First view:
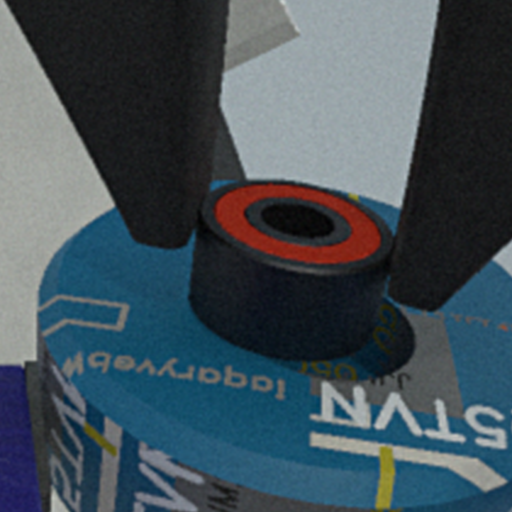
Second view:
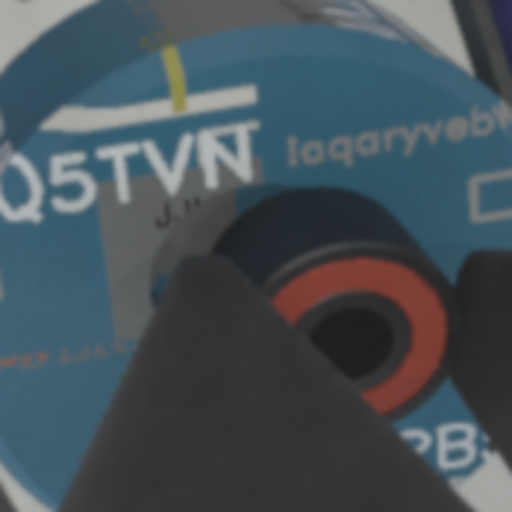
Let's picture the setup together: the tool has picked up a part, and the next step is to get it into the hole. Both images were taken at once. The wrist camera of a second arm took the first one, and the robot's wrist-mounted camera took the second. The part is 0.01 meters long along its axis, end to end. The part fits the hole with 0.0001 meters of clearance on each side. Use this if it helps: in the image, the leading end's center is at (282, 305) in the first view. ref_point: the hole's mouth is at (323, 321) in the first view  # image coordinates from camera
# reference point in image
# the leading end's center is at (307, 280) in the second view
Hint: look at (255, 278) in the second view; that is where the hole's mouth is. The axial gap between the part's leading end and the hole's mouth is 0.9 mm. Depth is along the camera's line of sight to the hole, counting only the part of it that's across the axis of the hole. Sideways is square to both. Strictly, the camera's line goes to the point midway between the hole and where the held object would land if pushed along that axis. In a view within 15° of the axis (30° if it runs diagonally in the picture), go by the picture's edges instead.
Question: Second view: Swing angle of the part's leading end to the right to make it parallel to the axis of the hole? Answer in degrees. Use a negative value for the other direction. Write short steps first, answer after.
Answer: Leading end at (307, 280)
10 mm back along its center line: (350, 344)
If it were straight, that would be at (351, 342)
The difference has a component of 1.7 px to the left
At about 11.79 px/mm, that's 1.7 / 11.79 = 0.1 mm
Its back end leans asin(0.1 / 10) = 1° that way, so its leading end points to the right
So: -1

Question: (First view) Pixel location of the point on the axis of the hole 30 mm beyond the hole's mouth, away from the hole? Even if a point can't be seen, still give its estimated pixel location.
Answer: (374, 40)

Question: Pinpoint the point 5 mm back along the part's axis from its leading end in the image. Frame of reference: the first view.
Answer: (290, 263)

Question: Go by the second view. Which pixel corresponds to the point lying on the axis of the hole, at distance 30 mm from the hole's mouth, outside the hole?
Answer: (396, 503)

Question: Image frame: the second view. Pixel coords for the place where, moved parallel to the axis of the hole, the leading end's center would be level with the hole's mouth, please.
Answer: (304, 275)

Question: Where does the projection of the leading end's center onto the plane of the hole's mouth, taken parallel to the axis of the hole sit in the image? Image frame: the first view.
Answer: (281, 312)
